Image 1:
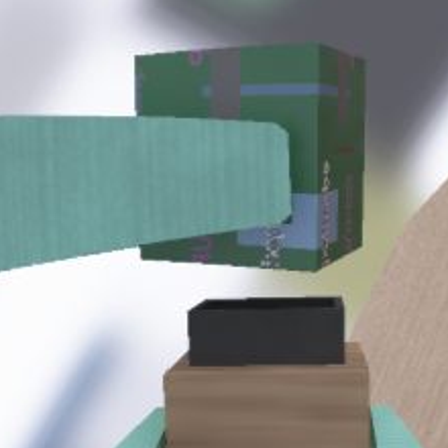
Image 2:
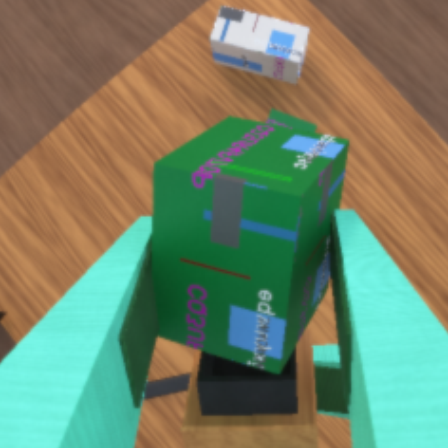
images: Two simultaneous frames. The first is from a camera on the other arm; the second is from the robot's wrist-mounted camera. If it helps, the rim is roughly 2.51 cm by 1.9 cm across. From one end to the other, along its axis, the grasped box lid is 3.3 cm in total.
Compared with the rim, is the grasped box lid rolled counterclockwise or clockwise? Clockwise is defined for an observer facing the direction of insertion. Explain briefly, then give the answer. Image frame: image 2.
Across its leading end, its midline runs from x=188, y=296 to x=305, y=329
Matched to the rim, that would run from x=182, y=307 to x=308, y=318
So it's rolled about 19° clockwise
=> clockwise
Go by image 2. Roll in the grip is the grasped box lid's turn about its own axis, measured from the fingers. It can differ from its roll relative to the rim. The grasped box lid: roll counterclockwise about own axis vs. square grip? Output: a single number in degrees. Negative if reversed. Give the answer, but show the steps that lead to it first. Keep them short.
Across its leading end, its midline runs from x=188, y=296 to x=305, y=329
Square in the fingers, that would run from x=182, y=307 to x=308, y=318
So it's rolled about 19° clockwise
=> -19
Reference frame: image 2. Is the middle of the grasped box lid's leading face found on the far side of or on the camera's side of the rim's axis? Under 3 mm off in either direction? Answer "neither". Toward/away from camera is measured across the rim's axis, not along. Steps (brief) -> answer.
Image 2: leading end at x=245, y=312, rim at x=248, y=340
Image 1: leading end at x=255, y=253, rim at x=269, y=302
Let g be the gap along the axis, d the offset away from image 2's camera, and s the offset to the right in image 2
s ≈ -0.2 mm
In image 2 it looks 5.4 mm out along the axis: 0.8 g + 0.61 d = 5.4
In image 1 it looks -2.2 mm across the axis (right is positive): 1.0 d + 0.02 s = -2.2
Solving: g = 8.4 mm, d = -2.2 mm
=> neither
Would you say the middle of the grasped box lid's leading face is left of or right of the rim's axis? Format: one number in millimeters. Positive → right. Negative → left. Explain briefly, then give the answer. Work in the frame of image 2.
Leading end at x=245, y=312, rim at x=248, y=340
Gap along the axis ≈ 8.5 mm
Pushed straight on, it lands at x=248, y=347
Its miss has a component of 1.0 px left
Scale that way ≈ 4.96 px/mm
Offset = 1.0 / 4.96 = 0.2 mm
=> -0.2
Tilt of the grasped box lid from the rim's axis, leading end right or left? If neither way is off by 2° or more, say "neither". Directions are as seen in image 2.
left
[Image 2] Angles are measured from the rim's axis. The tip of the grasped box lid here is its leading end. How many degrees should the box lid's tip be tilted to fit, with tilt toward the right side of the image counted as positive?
8°
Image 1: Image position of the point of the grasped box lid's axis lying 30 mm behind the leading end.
x=254, y=75
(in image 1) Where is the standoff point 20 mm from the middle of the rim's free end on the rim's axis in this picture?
x=266, y=185
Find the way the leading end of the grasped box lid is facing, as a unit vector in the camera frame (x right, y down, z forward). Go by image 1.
[-0.01, 0.95, 0.33]
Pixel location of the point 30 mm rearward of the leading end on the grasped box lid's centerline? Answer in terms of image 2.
x=258, y=168
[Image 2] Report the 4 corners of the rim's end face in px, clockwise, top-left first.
x=208, y=306, x=294, y=304, x=296, y=379, x=196, y=381
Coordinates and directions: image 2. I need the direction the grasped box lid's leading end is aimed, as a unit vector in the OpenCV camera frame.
[-0.10, 0.92, 0.38]
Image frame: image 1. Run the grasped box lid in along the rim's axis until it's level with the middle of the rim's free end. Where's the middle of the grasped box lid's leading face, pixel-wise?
x=256, y=303
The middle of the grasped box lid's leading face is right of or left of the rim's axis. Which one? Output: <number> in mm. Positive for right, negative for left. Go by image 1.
-2.2
